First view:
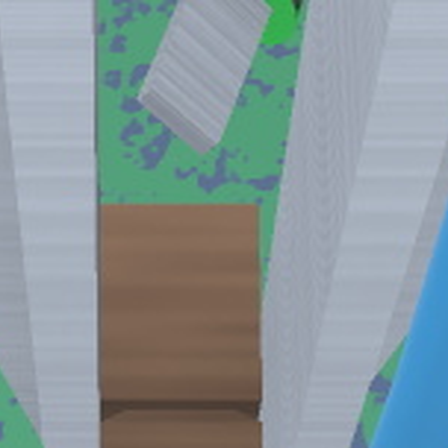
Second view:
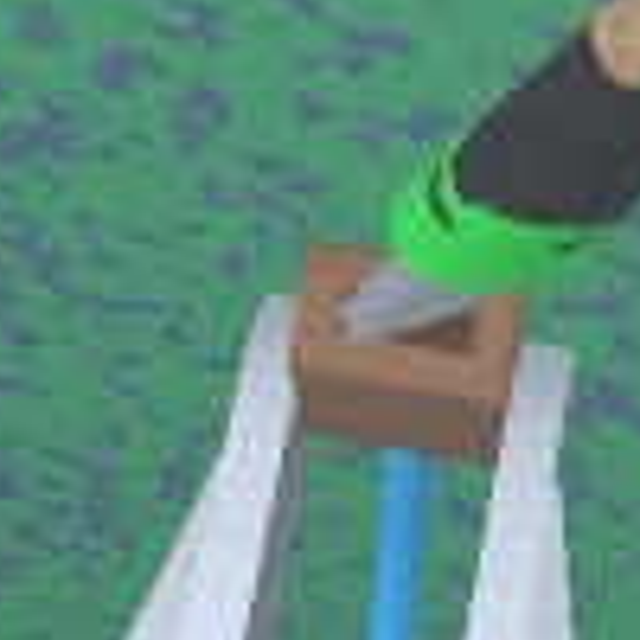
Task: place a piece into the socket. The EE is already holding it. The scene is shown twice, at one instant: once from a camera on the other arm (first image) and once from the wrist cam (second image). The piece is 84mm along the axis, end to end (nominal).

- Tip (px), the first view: [177, 123]
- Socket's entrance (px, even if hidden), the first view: [177, 226]
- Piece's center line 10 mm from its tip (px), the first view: [214, 31]
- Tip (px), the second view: [401, 312]
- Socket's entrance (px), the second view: [408, 319]
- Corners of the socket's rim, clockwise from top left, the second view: [346, 286], [479, 311], [471, 353], [337, 328]
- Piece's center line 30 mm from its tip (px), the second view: [625, 99]
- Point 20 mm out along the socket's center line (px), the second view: [403, 236]
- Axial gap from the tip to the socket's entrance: 7.9 mm
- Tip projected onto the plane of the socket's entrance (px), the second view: [403, 342]
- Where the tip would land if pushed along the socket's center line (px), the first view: [178, 217]
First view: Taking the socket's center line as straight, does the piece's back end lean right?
Yes
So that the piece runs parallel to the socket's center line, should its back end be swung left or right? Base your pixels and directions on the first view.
Left
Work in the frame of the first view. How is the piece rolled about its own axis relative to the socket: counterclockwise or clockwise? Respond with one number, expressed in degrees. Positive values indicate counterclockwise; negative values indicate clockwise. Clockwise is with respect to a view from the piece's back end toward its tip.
33
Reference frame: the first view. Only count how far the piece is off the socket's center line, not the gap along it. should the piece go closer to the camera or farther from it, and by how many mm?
farther from the camera, 1.3 mm
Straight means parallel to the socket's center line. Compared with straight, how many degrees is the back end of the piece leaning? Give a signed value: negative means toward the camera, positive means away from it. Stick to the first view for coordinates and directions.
+13°
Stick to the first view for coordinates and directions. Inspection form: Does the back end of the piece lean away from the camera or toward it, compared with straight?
The back end leans 13° away from the camera.
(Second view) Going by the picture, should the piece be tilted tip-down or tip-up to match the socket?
tip-up
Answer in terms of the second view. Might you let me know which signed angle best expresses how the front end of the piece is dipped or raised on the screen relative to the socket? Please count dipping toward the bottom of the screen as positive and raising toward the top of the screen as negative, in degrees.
+8°
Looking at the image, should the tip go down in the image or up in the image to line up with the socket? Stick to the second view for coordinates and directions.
Up
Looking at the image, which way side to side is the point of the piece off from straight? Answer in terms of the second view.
Left
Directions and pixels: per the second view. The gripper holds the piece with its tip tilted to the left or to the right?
The tip is tilted to the left.
